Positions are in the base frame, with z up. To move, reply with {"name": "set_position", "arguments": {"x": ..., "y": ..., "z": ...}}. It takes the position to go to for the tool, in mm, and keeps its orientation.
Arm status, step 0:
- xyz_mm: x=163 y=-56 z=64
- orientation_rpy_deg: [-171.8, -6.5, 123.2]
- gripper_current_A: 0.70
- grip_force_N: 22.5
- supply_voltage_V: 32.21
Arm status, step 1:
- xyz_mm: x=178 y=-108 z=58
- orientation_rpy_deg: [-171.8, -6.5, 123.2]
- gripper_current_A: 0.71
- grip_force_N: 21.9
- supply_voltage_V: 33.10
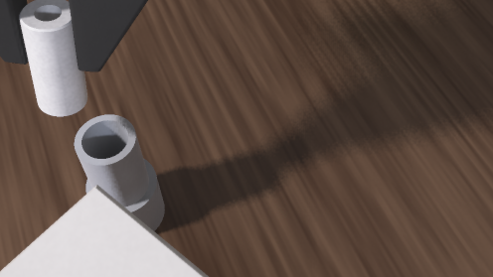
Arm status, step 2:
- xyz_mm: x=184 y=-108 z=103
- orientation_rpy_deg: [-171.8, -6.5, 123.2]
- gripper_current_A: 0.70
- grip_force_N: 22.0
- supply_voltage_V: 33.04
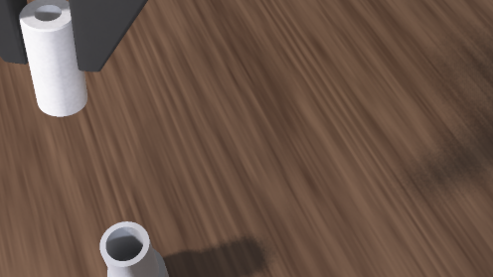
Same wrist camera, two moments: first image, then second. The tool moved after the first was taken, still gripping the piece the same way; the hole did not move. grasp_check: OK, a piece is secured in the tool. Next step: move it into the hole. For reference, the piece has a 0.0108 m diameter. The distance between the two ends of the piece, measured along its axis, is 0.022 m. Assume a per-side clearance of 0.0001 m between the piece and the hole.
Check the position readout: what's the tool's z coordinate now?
103 mm
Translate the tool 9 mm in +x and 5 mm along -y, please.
{"name": "set_position", "arguments": {"x": 193, "y": -113, "z": 103}}
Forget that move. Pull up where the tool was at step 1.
x=178 y=-108 z=58
